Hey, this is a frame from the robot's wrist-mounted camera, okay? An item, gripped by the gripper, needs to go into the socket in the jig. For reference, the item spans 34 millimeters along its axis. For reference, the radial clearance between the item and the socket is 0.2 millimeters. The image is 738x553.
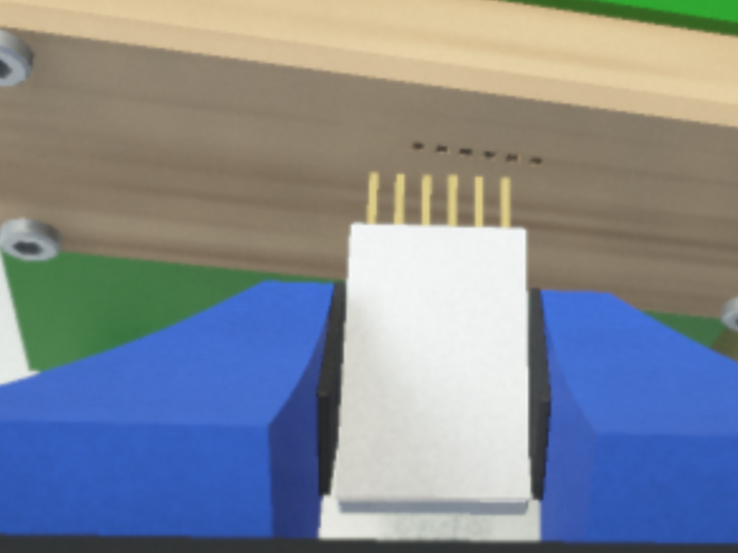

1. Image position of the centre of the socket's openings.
(478, 154)

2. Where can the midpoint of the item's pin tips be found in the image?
(439, 177)

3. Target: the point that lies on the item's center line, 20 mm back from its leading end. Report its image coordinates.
(436, 359)

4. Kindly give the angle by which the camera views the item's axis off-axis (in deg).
55

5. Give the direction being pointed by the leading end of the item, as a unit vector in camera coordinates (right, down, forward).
[-0.03, -0.87, 0.50]

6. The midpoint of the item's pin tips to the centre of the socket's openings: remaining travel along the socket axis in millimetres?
8.5 mm

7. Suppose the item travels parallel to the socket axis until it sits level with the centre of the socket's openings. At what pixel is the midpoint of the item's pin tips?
(442, 104)

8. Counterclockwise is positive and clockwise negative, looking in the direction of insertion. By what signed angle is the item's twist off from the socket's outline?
+9°

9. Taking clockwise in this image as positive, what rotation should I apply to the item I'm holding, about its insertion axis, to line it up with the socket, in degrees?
+9°

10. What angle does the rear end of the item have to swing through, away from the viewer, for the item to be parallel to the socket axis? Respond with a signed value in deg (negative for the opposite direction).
4

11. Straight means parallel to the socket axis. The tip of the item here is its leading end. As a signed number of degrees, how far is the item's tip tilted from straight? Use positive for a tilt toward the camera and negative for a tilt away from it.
-4°

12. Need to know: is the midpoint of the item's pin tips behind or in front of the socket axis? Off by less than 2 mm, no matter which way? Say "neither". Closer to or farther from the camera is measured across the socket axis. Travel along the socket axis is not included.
In front

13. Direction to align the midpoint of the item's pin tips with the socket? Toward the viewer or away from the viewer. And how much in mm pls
9.0 mm away
